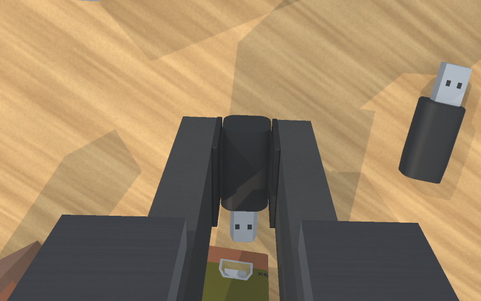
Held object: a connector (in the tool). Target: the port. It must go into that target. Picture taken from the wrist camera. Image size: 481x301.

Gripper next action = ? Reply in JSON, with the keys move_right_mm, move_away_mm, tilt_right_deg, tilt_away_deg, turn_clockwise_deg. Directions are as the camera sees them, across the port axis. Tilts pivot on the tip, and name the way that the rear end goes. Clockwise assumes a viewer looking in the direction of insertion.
{"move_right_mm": -0.4, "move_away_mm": -7.4, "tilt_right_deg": 6, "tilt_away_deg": 11, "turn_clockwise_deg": 2}
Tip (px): (243, 234)
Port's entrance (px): (235, 269)
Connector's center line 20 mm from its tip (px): (245, 177)
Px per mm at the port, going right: 3.5
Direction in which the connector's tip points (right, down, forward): [-0.05, 0.90, 0.43]
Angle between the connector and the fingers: 90°
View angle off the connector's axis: 51°
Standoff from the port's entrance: 7.4 mm
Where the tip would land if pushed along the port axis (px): (239, 256)
